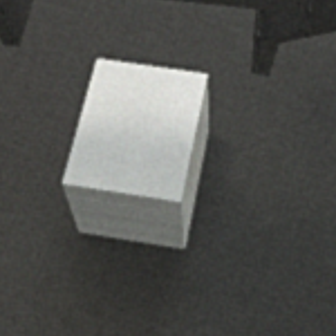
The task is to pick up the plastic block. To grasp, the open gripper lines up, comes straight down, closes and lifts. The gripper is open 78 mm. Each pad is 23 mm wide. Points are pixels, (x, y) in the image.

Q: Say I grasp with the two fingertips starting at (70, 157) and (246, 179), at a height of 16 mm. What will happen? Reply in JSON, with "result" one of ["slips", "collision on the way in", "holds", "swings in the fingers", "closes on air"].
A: {"result": "holds"}
